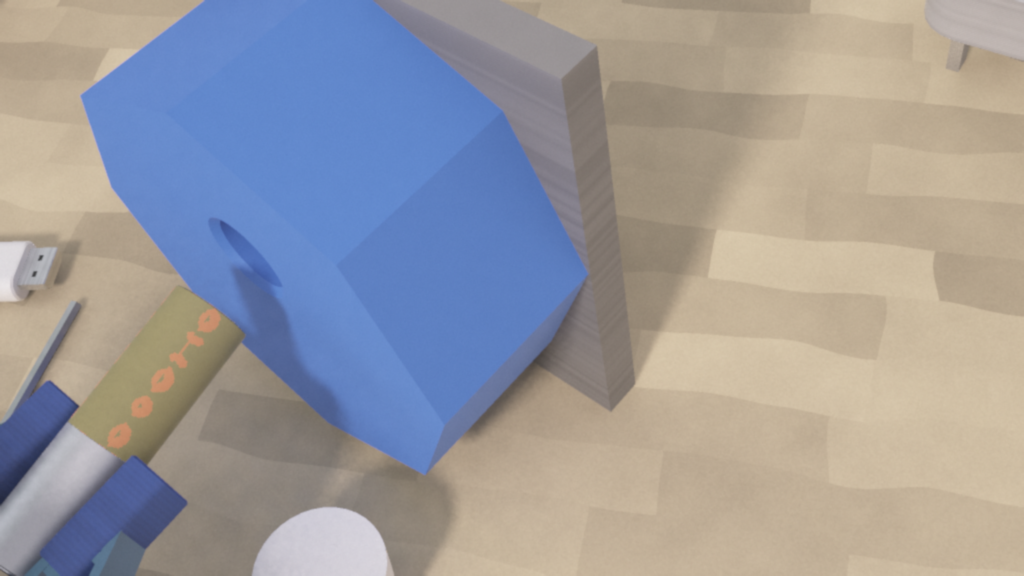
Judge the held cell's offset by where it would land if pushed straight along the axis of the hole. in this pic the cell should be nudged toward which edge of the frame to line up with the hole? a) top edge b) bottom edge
a
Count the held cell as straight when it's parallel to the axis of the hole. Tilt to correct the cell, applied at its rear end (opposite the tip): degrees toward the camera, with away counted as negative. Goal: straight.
5°
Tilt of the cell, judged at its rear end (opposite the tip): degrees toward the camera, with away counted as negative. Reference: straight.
-5°
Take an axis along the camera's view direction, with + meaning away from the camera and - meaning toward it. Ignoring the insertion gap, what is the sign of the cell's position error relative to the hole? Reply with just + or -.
+
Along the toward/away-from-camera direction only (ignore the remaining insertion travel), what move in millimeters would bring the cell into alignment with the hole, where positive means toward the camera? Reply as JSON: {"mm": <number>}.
{"mm": 1.7}
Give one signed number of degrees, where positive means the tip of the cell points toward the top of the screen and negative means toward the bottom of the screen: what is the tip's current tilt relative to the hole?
10
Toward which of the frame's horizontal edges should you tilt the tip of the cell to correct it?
Toward the bottom edge
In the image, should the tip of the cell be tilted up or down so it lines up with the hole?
down
